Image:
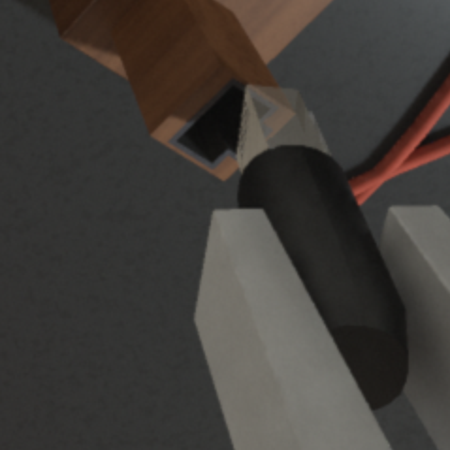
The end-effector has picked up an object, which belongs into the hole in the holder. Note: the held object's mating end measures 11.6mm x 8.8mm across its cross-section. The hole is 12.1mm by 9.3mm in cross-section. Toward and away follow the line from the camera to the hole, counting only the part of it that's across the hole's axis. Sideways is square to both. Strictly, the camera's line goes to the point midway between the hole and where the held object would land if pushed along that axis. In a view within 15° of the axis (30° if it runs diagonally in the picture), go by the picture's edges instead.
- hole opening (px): (222, 124)
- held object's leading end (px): (266, 122)
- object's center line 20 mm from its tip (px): (300, 217)
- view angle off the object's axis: 33.9°

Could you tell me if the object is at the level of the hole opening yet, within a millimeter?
no
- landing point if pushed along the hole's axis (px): (253, 99)
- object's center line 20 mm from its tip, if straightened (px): (326, 228)

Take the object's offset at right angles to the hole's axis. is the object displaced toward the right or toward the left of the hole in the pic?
toward the right

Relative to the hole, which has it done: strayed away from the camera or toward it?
toward

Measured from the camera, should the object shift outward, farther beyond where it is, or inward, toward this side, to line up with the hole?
Outward

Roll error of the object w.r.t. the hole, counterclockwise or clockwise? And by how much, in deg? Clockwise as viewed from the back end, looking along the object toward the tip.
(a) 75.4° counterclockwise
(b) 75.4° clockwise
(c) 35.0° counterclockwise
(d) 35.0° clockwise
c

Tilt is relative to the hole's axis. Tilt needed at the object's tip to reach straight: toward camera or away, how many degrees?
Toward, 8.1°

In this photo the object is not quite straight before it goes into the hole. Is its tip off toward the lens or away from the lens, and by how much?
Away from the lens, 8.1°

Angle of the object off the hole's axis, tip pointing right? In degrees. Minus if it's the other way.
5.9

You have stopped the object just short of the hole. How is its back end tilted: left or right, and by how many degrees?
Left, 5.9°
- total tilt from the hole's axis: 10.0°
